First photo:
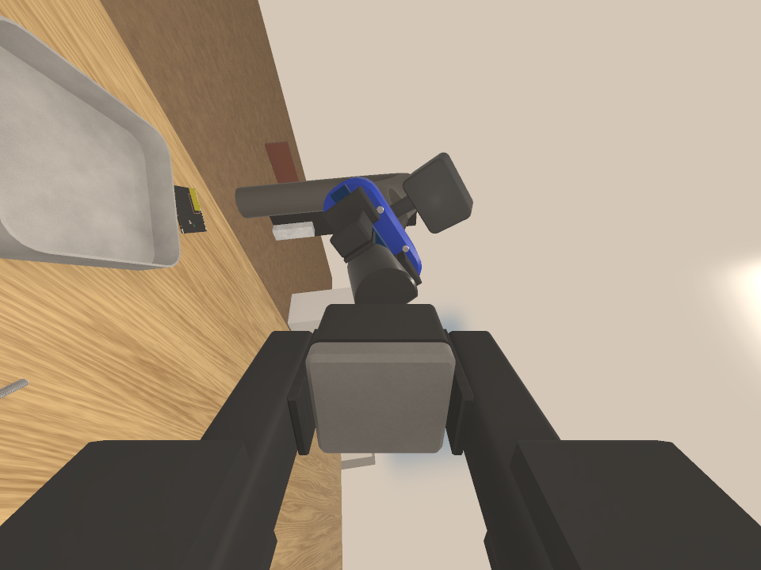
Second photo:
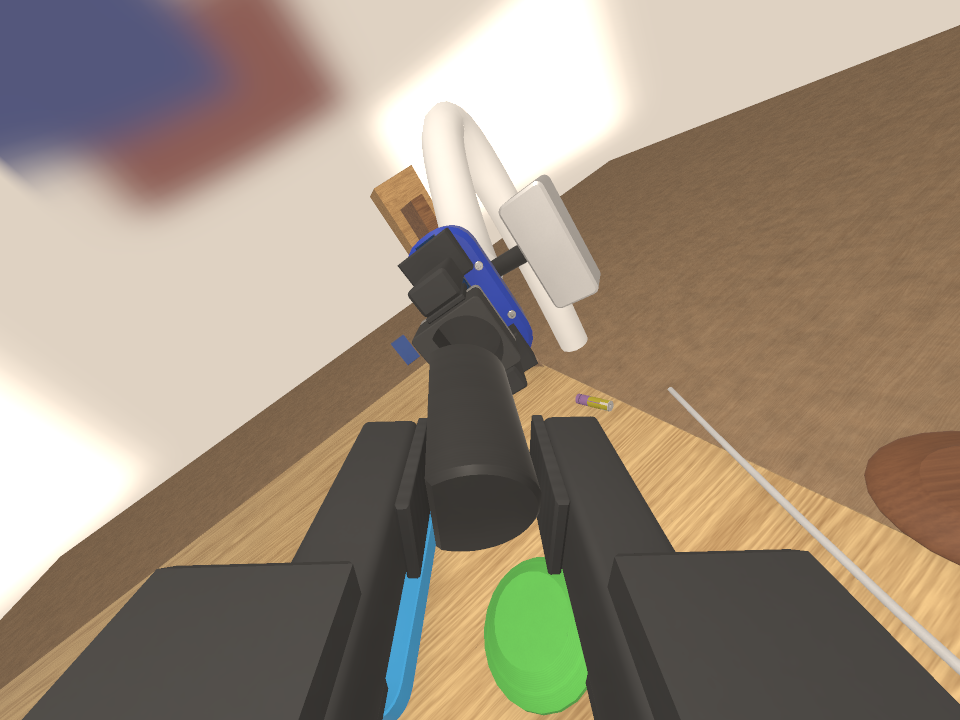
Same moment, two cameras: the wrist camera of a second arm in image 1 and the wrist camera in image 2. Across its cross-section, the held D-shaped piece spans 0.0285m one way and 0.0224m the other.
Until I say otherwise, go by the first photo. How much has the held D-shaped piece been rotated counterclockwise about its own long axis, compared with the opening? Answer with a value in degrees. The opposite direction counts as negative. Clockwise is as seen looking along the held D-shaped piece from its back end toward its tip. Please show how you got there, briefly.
Across its tip, its midline runs from (363, 316) to (412, 282)
Matched to the opening, that would run from (357, 302) to (416, 297)
So it's rolled about 34° clockwise
So: -34

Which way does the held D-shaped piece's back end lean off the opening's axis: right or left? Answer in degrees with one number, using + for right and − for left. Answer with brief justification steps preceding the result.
Tip at (387, 299)
30 mm back along its center line: (375, 275)
If it were straight, that would be at (386, 273)
The difference has a component of 10.6 px left
At about 1.84 px/mm, that's 10.6 / 1.84 = 5.8 mm
Its back end leans asin(5.8 / 30) = 11° that way, so its tip points right
So: -11

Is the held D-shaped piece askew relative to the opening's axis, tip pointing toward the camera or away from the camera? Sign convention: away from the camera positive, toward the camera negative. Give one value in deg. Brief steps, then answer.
Tip at (387, 299)
30 mm back along its center line: (375, 275)
If it were straight, that would be at (386, 273)
The difference has a component of 0.5 px away from the camera
At about 1.71 px/mm, that's 0.5 / 1.71 = 0.3 mm
Its back end leans asin(0.3 / 30) = 1° that way, so its tip points toward the camera
So: -1
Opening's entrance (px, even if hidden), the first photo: (380, 347)
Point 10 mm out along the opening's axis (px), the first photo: (380, 330)
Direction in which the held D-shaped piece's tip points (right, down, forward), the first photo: [0.19, 0.39, -0.90]
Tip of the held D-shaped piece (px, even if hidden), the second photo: (460, 381)
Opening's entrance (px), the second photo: (467, 350)
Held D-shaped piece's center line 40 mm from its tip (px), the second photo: (471, 499)
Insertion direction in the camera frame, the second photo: [-0.01, -0.41, 0.91]
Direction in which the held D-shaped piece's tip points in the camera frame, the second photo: [-0.11, -0.55, 0.83]
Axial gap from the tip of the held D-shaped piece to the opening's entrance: 31.9 mm
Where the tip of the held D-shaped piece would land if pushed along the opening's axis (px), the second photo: (464, 344)
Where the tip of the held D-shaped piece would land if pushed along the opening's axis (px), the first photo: (390, 346)
